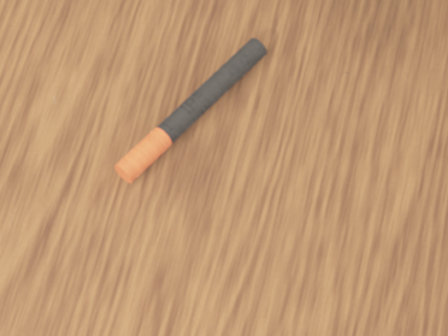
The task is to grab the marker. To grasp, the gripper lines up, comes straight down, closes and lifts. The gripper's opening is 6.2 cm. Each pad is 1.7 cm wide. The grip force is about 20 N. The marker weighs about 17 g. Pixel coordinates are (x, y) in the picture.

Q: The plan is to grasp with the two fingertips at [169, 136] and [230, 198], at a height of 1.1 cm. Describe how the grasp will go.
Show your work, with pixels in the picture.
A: Way in: a finger hits the marker at [162, 132].
Answer: A finger hits the marker on the way in.
